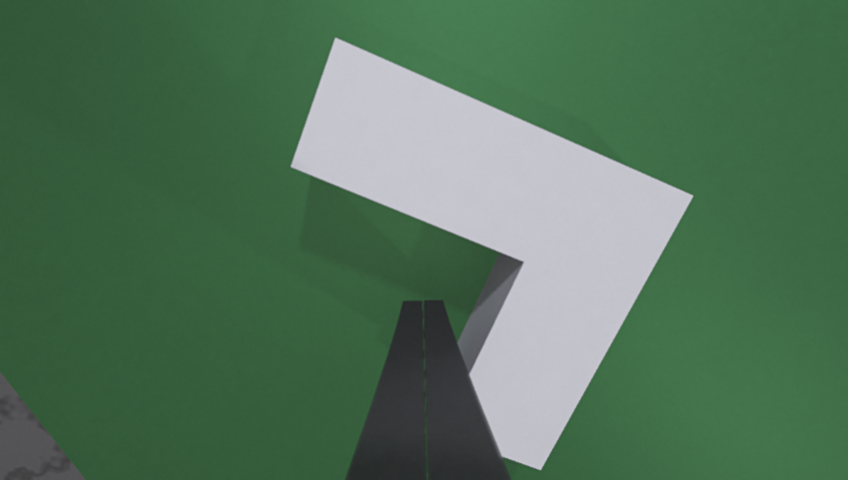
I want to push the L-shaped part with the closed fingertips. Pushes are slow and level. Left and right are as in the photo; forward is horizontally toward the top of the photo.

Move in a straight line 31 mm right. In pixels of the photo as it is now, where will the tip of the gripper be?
[544, 330]

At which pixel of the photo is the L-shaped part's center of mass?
[501, 244]

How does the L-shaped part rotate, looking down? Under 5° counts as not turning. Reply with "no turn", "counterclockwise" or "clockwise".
counterclockwise
